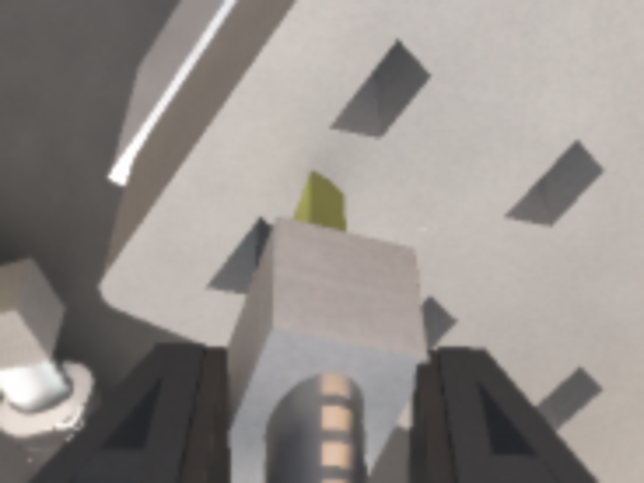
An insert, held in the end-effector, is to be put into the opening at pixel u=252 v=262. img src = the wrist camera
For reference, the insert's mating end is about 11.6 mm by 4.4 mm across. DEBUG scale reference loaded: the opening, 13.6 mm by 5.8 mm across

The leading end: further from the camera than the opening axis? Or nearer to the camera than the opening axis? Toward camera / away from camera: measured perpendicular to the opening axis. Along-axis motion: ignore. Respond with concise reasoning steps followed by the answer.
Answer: Leading end at (313, 194), opening at (252, 262)
Gap along the axis ≈ 2.0 mm
Pushed straight in, it lands at (313, 183)
Its miss has a component of 80.3 px nearer to the camera
Scale that way ≈ 6.43 px/mm
Offset = 80.3 / 6.43 = 12.5 mm
Answer: nearer

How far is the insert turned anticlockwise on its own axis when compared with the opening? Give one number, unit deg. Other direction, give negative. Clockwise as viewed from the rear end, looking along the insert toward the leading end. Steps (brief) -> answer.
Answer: Across its leading end, its midline runs from (302, 191) to (323, 196)
Matched to the opening, that would run from (304, 189) to (322, 198)
So it's rolled about 15° anticlockwise
Answer: 15

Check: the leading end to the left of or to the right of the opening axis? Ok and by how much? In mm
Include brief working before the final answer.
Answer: Leading end at (313, 194), opening at (252, 262)
Gap along the axis ≈ 2.0 mm
Pushed straight in, it lands at (313, 183)
Its miss has a component of 57.6 px to the right
Scale that way ≈ 8.41 px/mm
Offset = 57.6 / 8.41 = 6.8 mm
Answer: 6.8 mm right
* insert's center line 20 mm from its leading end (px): (313, 323)
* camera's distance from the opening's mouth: 12.7 cm
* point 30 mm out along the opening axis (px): (238, 472)
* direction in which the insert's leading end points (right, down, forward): [-0.02, -0.55, 0.83]
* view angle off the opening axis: 43°
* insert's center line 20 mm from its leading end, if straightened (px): (313, 323)
